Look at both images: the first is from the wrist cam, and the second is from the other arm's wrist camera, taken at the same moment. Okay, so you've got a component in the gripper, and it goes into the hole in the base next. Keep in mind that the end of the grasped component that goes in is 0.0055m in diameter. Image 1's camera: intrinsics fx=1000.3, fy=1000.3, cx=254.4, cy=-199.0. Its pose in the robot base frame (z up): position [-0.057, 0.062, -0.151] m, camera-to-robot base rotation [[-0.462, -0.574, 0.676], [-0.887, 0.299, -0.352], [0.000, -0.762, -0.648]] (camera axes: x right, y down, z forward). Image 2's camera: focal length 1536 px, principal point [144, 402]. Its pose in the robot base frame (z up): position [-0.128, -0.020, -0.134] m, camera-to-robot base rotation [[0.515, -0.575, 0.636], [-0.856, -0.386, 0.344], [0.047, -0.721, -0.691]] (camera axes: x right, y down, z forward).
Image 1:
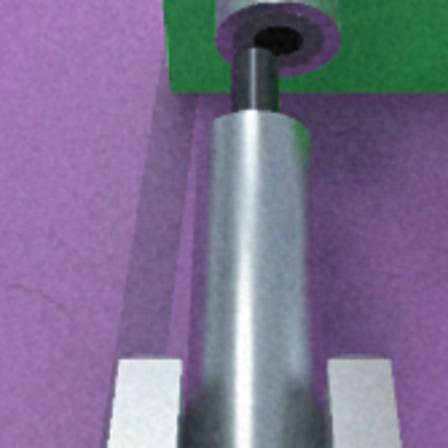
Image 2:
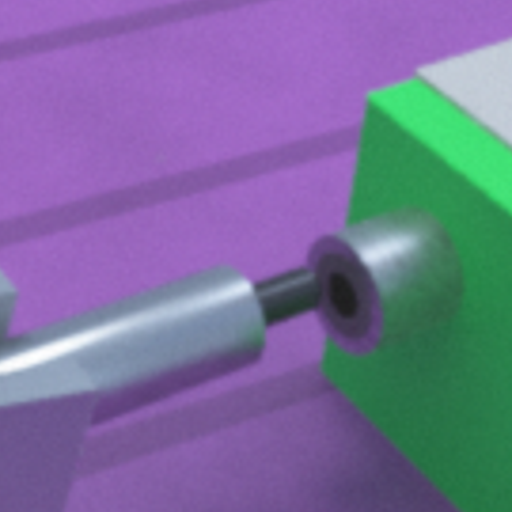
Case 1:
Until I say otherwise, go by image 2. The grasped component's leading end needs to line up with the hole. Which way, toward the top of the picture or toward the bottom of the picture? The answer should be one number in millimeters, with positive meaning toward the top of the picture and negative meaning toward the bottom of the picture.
-2.3

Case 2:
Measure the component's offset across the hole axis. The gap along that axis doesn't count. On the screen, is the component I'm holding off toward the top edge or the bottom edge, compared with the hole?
top

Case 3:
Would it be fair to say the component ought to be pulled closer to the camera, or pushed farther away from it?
pulled

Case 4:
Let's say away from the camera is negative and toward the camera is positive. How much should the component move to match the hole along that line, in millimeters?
+1.5 mm

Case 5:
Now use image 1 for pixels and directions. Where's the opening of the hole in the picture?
[278, 40]

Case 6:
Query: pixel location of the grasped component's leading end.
[254, 56]

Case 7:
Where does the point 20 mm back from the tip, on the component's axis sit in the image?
[254, 224]

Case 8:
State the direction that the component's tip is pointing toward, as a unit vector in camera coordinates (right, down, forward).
[0.00, -0.64, 0.76]

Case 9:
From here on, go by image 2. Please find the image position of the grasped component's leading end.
[312, 286]

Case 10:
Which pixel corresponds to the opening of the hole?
[342, 295]

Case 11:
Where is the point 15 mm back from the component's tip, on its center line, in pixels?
[205, 325]

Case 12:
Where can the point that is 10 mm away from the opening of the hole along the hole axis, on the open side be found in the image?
[273, 322]

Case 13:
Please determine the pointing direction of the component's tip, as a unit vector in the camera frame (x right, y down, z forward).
[0.85, -0.33, 0.41]

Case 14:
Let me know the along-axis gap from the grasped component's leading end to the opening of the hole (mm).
2.5

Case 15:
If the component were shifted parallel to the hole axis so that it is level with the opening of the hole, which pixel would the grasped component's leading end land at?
[329, 280]

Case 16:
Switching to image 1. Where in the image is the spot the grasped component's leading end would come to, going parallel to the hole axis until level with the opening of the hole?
[254, 38]
